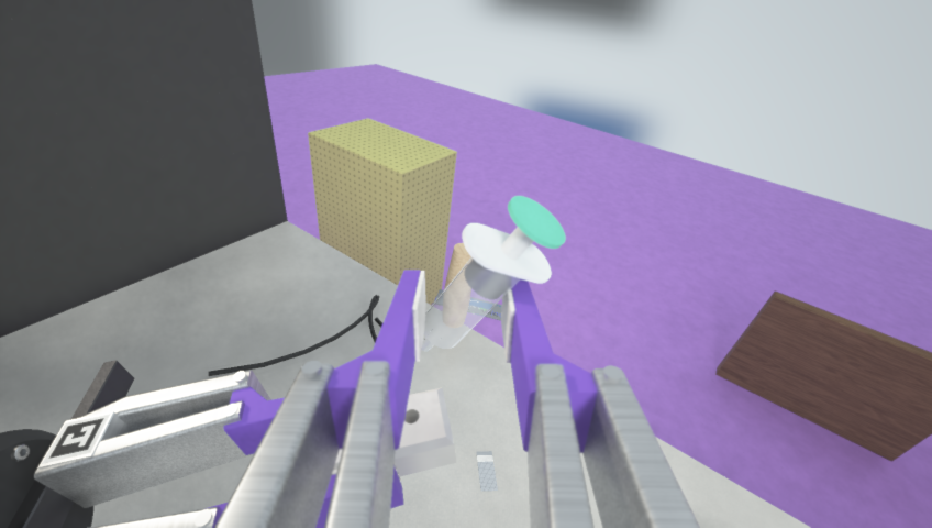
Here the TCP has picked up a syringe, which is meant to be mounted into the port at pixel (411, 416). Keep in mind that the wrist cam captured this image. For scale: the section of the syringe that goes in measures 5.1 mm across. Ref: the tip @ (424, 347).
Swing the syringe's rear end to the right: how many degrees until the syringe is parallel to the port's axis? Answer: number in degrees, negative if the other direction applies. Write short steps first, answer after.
Tip at (424, 347)
50 mm back along its center line: (492, 271)
If it were straight, that would be at (408, 250)
The difference has a component of 77.9 px to the right
At about 2.95 px/mm, that's 77.9 / 2.95 = 26.4 mm
Its rear end leans asin(26.4 / 50) = 32° that way, so its tip points to the left
=> -32
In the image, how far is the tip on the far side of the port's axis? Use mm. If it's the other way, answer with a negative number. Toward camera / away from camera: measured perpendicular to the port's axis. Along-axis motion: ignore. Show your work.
Tip at (424, 347), port at (411, 416)
Gap along the axis ≈ 3.1 mm
Pushed straight in, it lands at (425, 351)
Its miss has a component of 59.0 px further from the camera
Scale that way ≈ 2.17 px/mm
Offset = 59.0 / 2.17 = 27.2 mm
=> 27.2
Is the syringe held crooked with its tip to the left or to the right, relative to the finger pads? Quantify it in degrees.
left, 30 deg
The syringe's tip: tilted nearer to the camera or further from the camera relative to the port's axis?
further
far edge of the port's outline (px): (410, 409)
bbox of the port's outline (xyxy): [403, 409, 419, 423]
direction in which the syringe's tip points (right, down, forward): [-0.52, 0.63, 0.57]
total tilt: 34 deg
